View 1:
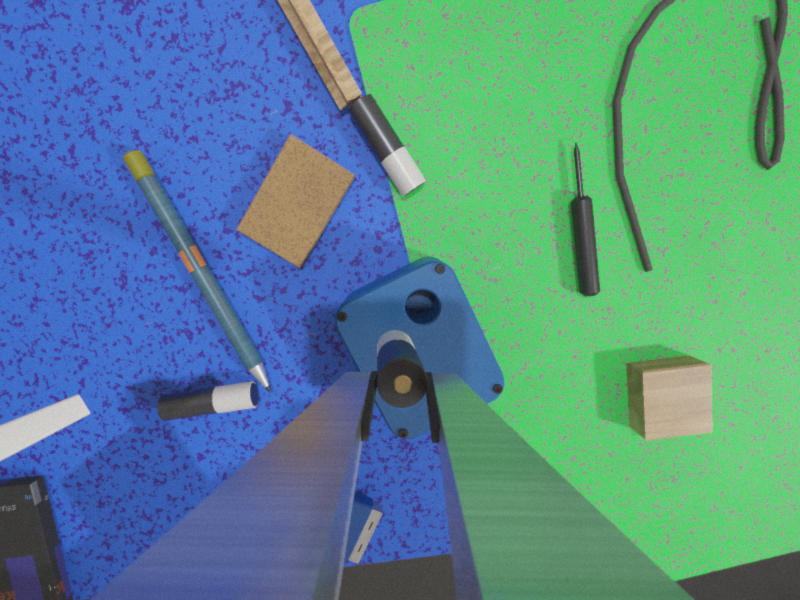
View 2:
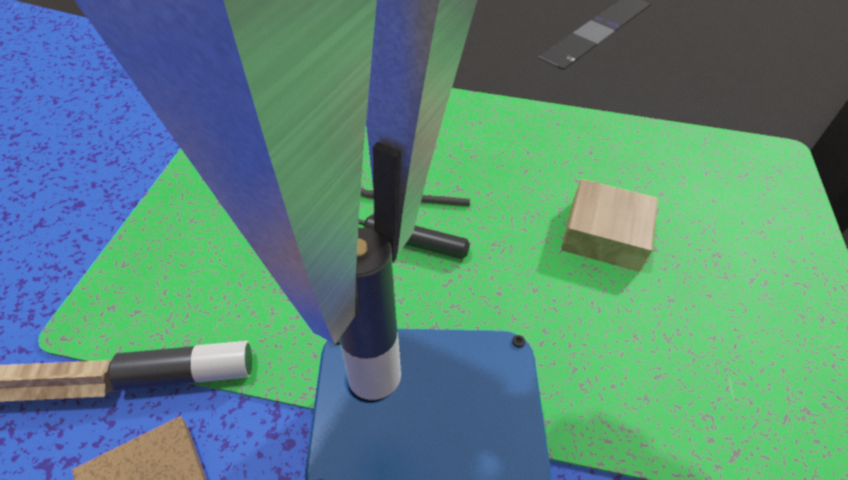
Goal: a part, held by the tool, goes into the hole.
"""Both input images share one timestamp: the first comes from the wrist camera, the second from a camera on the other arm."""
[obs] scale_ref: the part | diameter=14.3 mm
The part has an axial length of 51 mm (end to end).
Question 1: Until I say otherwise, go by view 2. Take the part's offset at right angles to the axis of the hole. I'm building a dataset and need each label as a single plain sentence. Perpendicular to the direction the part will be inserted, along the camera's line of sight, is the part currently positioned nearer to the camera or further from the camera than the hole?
It is positioned nearer to the camera.

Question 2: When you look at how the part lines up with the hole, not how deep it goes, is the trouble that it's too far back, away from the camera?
No

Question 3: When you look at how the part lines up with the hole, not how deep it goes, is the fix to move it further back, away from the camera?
Yes

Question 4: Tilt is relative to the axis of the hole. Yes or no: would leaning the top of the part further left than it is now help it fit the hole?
no

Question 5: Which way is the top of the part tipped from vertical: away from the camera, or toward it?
away

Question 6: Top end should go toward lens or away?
toward

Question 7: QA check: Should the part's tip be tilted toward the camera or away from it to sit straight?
The tip should be tilted 4° away from the camera.

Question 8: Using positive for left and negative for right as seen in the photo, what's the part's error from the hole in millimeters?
-1.2 mm

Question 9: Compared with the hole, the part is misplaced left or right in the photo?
Right

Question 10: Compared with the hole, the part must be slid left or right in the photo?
Left
